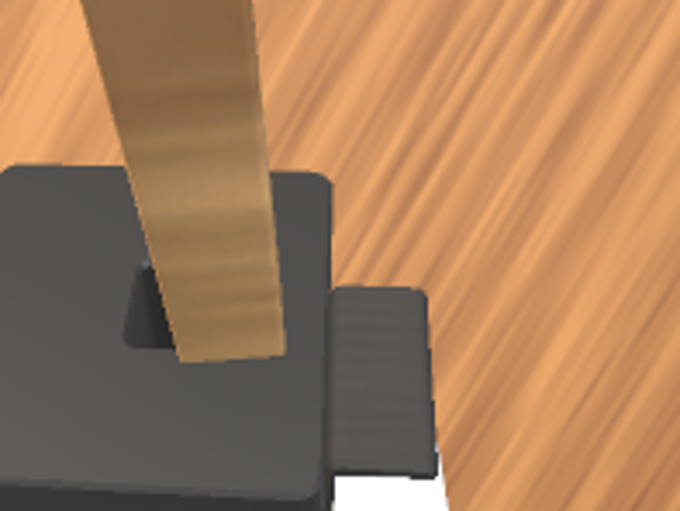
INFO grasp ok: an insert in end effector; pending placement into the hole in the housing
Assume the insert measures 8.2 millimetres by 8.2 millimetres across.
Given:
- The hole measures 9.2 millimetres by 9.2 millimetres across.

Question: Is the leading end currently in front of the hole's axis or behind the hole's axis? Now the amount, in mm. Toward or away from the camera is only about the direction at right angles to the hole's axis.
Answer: In front, 5.4 mm
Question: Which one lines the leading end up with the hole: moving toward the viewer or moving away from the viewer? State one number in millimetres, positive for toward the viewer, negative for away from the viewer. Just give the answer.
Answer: -5.4
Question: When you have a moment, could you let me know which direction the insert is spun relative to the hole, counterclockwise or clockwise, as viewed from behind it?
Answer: Counterclockwise
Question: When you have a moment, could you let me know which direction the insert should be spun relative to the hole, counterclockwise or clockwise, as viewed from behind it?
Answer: Clockwise
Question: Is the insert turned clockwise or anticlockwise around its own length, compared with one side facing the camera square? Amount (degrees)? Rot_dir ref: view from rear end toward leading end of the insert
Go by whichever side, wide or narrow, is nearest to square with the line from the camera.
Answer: Clockwise, 7 deg
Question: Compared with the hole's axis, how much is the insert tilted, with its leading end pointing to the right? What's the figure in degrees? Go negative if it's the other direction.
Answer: +3
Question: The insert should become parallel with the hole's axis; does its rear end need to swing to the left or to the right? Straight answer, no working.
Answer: Right
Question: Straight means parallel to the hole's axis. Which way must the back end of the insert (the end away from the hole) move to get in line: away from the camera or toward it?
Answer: Away from the camera
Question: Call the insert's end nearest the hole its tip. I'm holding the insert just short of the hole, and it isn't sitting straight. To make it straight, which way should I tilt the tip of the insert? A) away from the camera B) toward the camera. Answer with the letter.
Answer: B
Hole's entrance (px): [187, 303]
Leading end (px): [230, 314]
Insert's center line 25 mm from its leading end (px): [189, 87]
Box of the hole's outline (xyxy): [126, 261, 245, 349]
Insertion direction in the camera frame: [0.04, 0.67, 0.74]
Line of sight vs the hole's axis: 40 deg
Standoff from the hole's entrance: 4.6 mm
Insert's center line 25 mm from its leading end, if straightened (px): [211, 52]
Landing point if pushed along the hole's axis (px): [233, 349]
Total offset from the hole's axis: 6.4 mm
